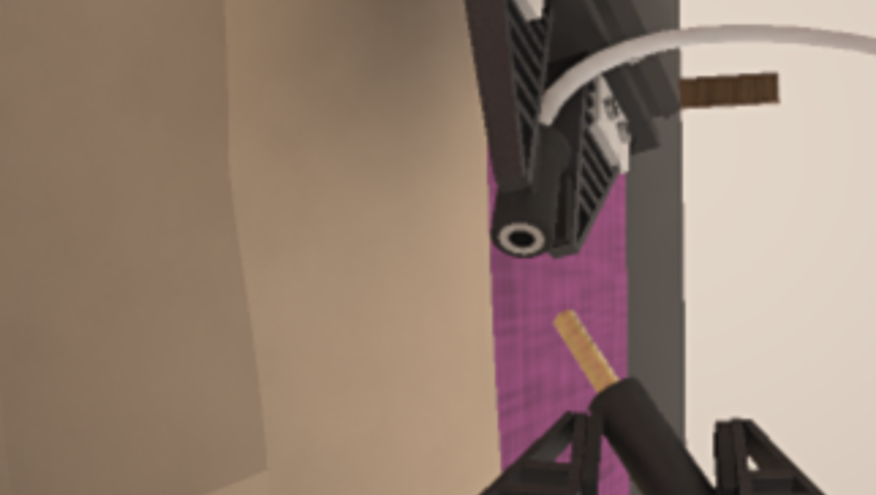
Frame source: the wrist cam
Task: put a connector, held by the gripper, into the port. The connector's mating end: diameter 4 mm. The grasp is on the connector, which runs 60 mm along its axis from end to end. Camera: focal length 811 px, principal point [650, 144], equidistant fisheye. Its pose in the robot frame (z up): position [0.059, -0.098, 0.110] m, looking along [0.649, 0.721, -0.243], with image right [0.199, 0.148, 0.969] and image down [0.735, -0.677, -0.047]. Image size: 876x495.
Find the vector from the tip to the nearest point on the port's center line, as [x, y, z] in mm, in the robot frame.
[-11.8, -0.7, -4.2]
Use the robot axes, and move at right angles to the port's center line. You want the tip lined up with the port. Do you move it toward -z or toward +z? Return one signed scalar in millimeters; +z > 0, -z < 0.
-4.2
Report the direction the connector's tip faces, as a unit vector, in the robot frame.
[-0.15, 0.77, -0.62]
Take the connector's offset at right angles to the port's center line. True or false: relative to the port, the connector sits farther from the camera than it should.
True
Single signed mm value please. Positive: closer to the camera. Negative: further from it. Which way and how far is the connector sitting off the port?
-9.6
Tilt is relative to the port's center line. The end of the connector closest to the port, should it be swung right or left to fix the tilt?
It should be swung right.
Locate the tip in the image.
[562, 315]
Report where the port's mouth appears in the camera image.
[521, 238]
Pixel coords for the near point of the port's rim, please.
[522, 229]
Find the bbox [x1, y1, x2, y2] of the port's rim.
[507, 229, 535, 248]
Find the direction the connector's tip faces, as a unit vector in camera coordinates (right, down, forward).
[-0.51, -0.60, 0.61]
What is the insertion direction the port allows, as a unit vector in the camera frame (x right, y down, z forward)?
[-0.02, -0.66, 0.75]
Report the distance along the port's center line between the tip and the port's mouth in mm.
8.1 mm
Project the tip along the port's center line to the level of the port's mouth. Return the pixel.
[565, 279]
